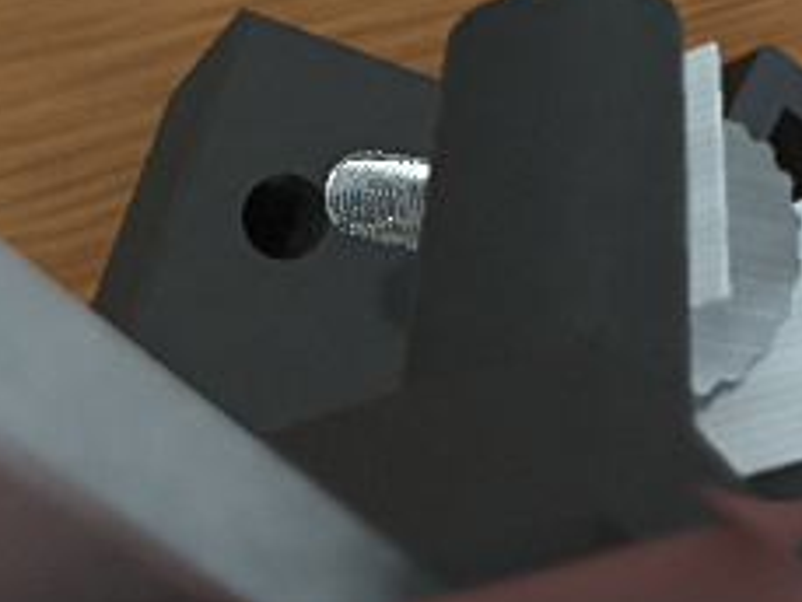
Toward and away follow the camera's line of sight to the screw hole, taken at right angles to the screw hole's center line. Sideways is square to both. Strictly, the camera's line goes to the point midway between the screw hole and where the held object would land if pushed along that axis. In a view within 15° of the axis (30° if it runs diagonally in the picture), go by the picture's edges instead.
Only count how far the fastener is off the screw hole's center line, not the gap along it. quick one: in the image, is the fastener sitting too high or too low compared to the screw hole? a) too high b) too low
b
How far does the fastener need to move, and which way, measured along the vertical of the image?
2 mm toward the top
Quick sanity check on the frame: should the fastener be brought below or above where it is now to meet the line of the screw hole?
Above
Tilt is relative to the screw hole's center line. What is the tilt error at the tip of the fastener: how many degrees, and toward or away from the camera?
4° toward the camera
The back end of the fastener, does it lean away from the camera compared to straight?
Yes
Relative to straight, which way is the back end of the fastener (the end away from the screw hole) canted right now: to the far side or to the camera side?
Far side
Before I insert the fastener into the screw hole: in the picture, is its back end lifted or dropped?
Dropped
